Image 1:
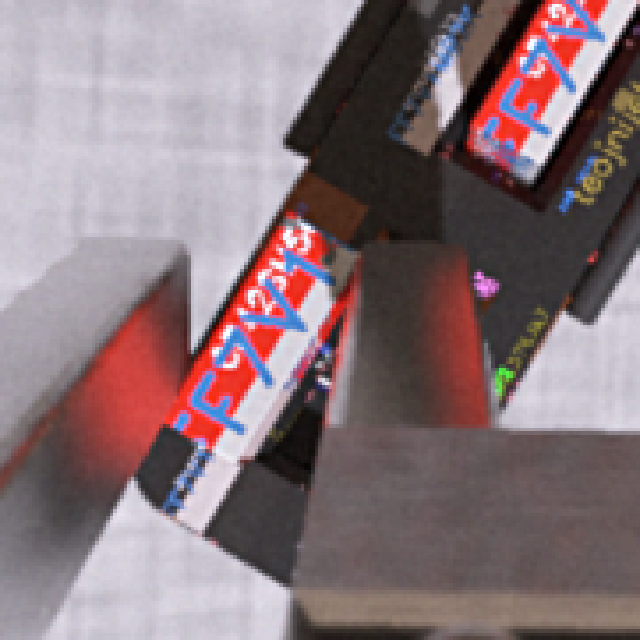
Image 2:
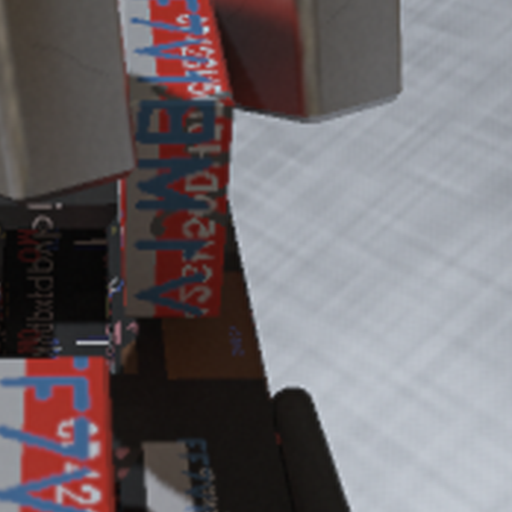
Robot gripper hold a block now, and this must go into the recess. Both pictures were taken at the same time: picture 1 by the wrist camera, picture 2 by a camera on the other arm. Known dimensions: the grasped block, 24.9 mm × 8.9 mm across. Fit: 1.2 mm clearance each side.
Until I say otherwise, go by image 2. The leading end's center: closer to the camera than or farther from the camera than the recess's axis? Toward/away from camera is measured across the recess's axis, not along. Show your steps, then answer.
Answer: Leading end at (164, 246), recess at (54, 280)
Gap along the axis ≈ 1.8 mm
Pushed straight in, it lands at (163, 261)
Its miss has a component of 20.4 px farther from the camera
Scale that way ≈ 5.26 px/mm
Offset = 20.4 / 5.26 = 3.9 mm
So: Farther

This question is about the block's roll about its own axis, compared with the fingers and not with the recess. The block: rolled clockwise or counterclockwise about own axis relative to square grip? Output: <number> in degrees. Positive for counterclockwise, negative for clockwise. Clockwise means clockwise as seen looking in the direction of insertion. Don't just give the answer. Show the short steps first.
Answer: Across its leading end, its midline runs from (125, 246) to (203, 245)
Square in the fingers, that would run from (131, 257) to (196, 234)
So it's rolled about 30° clockwise
So: -30

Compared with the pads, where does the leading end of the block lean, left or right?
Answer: Right

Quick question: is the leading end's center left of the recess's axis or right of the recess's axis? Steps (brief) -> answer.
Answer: Leading end at (164, 246), recess at (54, 280)
Gap along the axis ≈ 1.8 mm
Pushed straight in, it lands at (163, 261)
Its miss has a component of 108.6 px right
Scale that way ≈ 9.81 px/mm
Offset = 108.6 / 9.81 = 11.1 mm
So: Right
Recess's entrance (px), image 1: (372, 374)
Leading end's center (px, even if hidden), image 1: (273, 350)
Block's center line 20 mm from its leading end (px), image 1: (263, 338)
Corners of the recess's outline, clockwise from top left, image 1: (391, 248), (474, 298), (353, 500), (270, 450)
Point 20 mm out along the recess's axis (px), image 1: (368, 371)
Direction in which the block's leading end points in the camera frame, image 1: [-0.02, 0.09, 1.00]
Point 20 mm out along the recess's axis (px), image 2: (50, 94)
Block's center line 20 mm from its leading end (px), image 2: (170, 63)
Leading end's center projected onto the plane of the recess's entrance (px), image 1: (274, 350)
